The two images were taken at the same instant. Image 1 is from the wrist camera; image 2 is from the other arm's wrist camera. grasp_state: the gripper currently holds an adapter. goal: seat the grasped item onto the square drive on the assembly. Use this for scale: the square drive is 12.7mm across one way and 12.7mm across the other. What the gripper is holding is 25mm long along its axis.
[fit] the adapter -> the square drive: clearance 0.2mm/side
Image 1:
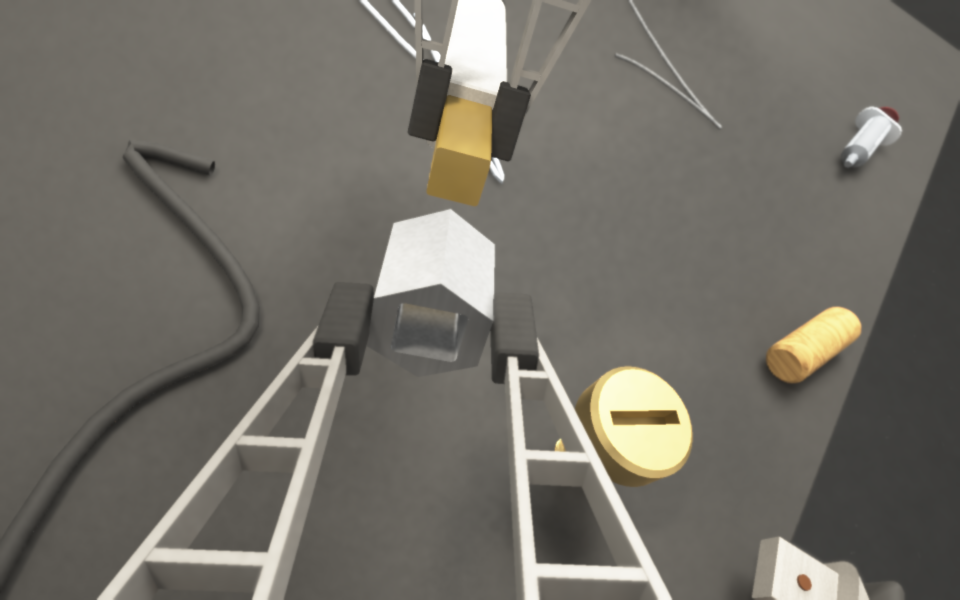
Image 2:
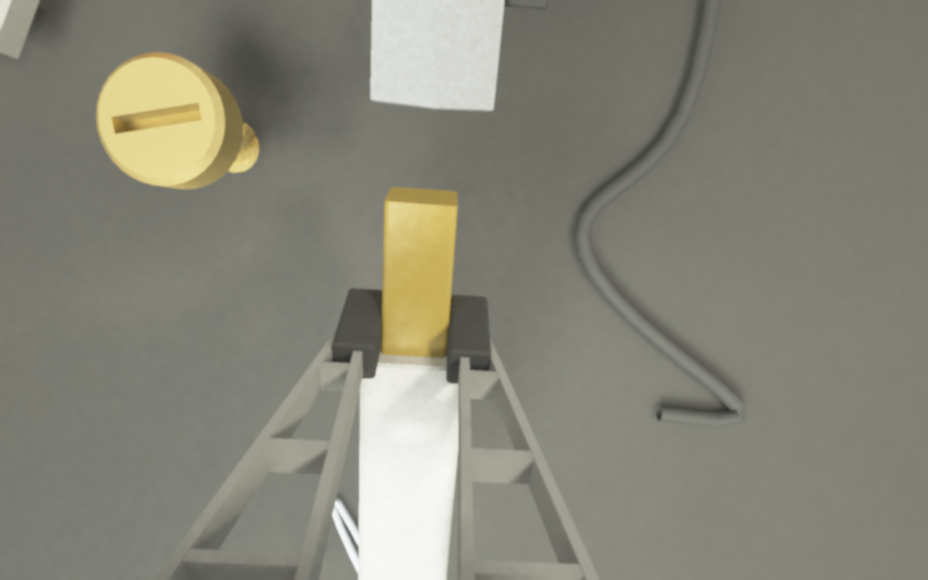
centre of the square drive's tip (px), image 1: [457, 178]
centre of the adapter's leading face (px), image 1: [439, 256]
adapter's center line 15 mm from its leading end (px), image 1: [433, 300]
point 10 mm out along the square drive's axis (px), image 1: [455, 201]
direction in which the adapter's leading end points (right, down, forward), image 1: [0.03, -0.65, 0.76]
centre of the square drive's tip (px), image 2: [422, 196]
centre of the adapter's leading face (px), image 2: [432, 103]
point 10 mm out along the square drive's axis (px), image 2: [425, 139]
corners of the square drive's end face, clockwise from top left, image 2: [391, 186], [457, 191], [457, 206], [383, 201]
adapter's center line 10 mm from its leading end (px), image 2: [435, 46]
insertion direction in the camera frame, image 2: [-0.08, 0.92, 0.37]
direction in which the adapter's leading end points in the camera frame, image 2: [-0.08, 0.92, 0.38]
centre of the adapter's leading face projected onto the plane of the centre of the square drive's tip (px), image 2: [428, 183]
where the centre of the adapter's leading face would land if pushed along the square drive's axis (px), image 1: [444, 218]
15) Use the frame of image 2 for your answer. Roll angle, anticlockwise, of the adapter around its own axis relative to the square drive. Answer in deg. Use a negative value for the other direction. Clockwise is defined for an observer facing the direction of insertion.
2
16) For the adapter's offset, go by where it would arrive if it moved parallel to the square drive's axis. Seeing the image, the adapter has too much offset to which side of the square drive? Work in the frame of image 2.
The right
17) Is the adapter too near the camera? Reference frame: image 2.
No
